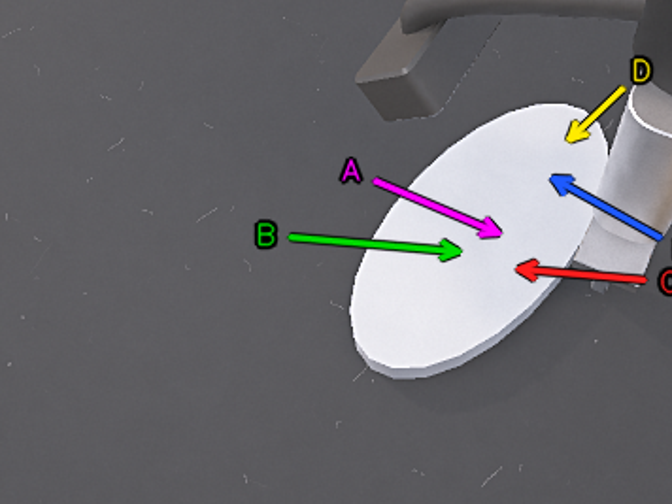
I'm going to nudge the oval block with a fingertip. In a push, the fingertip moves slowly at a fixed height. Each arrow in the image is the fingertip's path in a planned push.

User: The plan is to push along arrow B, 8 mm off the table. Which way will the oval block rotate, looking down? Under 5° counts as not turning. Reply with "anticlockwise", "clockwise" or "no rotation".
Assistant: anticlockwise
